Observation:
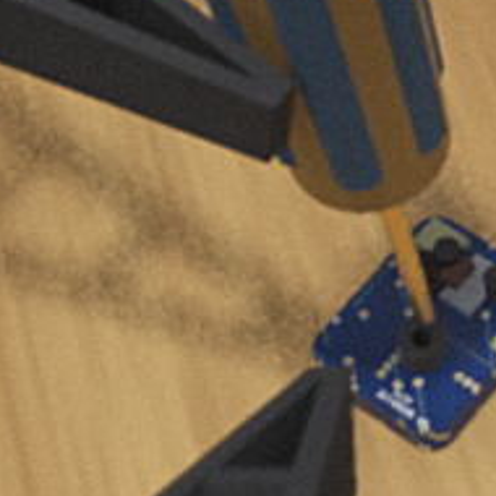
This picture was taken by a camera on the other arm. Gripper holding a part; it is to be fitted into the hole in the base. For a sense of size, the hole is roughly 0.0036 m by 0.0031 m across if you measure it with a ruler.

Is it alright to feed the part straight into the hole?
Not yet. Swing the part's top 4.4° to the right and 3.9° away from the viewer, pivoting on its tip. Turn it 2.4° clockwise, as seen from its top. Move the part 1.3 mm to the left and 1.2 mm away from the viewer. Then guide it straight in.

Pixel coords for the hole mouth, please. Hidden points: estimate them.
(420, 337)

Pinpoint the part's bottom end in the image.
(426, 315)

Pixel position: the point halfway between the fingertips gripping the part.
(355, 44)

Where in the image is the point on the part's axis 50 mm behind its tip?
(367, 135)

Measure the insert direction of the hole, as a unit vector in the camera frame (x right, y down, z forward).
[0.02, 0.45, 0.89]

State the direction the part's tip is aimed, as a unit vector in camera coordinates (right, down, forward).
[0.09, 0.37, 0.92]

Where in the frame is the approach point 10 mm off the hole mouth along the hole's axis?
(415, 304)

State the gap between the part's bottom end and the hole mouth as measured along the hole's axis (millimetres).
8.4 mm

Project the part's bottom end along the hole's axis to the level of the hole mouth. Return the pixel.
(430, 343)

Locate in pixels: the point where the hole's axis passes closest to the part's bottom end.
(416, 309)
